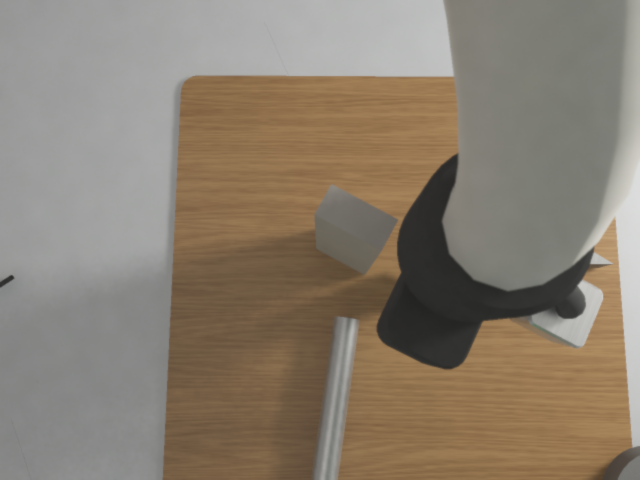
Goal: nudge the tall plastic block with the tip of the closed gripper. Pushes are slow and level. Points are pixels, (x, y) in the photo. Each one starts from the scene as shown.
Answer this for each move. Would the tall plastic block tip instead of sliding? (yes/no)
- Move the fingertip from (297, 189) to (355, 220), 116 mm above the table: yes
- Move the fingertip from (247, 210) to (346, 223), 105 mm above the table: yes
